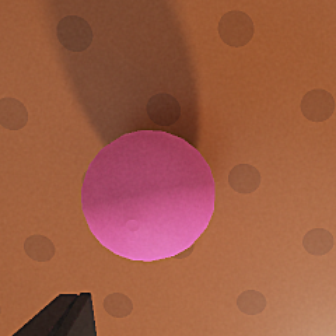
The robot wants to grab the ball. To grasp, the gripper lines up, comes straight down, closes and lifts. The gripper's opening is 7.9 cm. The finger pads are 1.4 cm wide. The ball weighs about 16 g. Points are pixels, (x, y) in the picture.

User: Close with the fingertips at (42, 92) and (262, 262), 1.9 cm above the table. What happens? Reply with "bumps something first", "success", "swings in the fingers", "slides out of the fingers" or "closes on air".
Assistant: success
